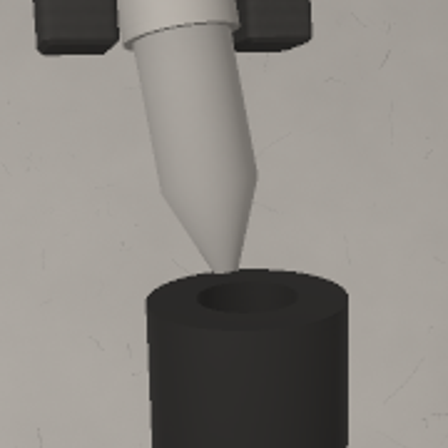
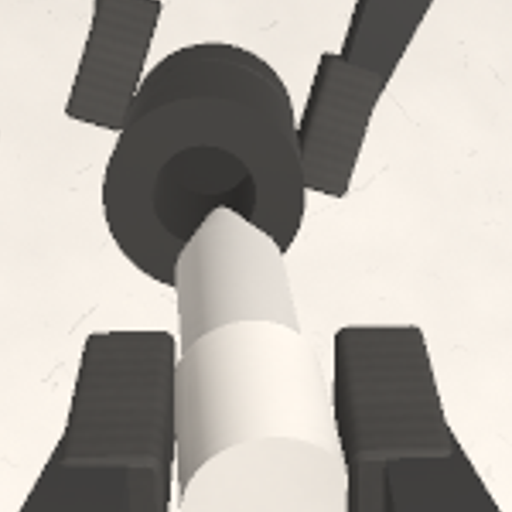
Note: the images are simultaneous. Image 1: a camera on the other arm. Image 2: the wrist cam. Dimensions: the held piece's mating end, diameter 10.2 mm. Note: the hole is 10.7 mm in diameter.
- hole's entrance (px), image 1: x=247, y=296
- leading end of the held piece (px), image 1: x=226, y=271
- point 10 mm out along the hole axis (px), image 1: x=245, y=201
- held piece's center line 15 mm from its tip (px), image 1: x=199, y=129
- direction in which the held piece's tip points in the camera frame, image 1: [0.18, 0.98, 0.02]
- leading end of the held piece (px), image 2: x=221, y=218
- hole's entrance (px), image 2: x=204, y=195
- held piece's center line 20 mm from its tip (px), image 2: x=241, y=345
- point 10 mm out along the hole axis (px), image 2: x=200, y=230
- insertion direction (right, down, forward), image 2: [-0.03, -0.16, 0.99]
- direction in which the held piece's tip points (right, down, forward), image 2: [-0.13, -0.38, 0.92]
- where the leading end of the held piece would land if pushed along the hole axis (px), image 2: x=221, y=210
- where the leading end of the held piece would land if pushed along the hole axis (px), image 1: x=226, y=294
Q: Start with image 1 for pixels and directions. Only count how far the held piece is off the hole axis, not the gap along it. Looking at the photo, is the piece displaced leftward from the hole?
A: Yes
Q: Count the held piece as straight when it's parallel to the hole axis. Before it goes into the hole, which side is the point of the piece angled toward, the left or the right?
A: It's angled toward the right.
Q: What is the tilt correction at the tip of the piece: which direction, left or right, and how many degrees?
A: Left, 9°
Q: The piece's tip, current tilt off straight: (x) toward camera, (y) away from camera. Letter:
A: x
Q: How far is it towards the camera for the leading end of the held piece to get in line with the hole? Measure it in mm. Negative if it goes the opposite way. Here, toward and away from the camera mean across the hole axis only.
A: 1
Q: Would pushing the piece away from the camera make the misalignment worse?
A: Yes
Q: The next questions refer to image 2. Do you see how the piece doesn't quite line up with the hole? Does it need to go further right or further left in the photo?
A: It needs to go further left.
